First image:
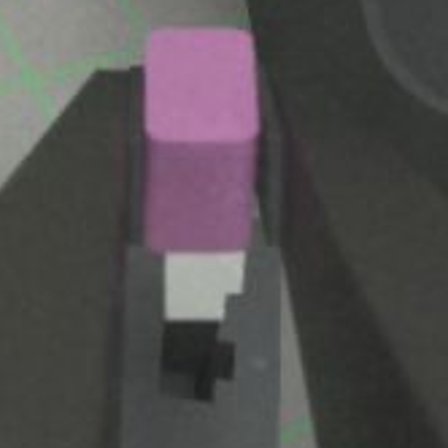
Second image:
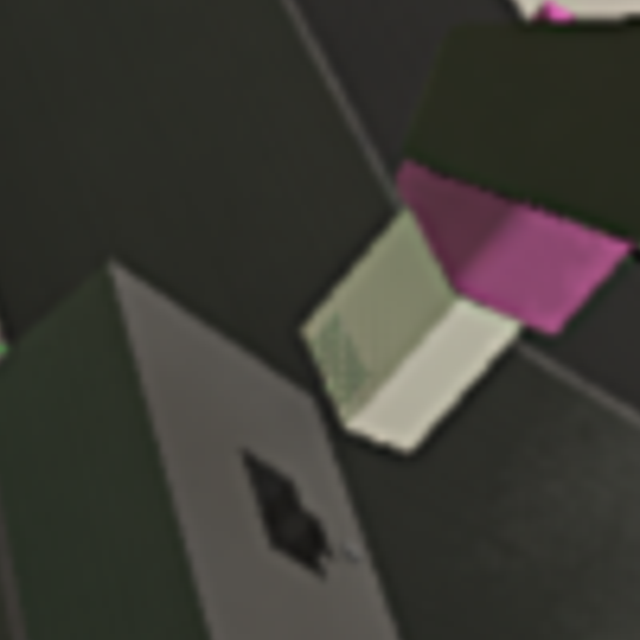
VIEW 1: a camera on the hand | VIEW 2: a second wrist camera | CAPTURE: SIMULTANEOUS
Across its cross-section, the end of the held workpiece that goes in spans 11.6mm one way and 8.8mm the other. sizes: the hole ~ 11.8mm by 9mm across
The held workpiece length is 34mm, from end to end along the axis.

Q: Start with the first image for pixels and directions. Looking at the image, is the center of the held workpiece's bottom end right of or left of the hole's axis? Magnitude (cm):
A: 0.3 cm left

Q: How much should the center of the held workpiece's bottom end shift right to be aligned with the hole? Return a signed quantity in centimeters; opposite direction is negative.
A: 0.3

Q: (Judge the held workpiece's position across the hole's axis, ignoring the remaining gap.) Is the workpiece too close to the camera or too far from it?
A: Too far

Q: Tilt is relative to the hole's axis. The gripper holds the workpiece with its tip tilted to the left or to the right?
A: The tip is tilted to the right.

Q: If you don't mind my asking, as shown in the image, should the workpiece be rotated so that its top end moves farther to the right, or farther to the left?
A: Its top end should move 10° farther to the right.

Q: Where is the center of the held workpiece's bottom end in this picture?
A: (193, 276)

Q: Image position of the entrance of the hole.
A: (189, 354)

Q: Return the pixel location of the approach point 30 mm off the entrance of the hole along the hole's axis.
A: (242, 209)

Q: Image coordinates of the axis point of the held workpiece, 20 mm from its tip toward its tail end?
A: (197, 169)

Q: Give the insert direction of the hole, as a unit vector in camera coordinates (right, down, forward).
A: [-0.17, 0.70, 0.69]

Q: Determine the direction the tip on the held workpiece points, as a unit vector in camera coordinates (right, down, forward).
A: [0.00, 0.73, 0.68]

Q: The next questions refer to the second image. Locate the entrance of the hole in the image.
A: (282, 512)

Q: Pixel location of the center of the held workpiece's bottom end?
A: (353, 391)

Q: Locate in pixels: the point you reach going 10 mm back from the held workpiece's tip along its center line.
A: (431, 302)

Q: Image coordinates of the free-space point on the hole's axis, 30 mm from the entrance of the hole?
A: (565, 276)

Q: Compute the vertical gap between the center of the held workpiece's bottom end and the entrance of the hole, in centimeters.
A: 1.1

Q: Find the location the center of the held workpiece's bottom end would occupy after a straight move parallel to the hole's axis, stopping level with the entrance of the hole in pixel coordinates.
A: (257, 470)

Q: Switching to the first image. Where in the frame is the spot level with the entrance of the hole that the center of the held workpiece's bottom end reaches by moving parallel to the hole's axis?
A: (177, 324)

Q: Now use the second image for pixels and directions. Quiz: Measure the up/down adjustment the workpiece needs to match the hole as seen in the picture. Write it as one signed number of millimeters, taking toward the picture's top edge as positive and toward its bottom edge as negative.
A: -4 mm

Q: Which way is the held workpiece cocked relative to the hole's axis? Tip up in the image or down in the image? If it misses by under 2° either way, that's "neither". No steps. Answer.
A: Down

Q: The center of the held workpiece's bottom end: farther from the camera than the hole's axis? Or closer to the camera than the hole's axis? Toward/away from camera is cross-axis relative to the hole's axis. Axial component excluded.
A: Farther

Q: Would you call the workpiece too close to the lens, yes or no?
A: No
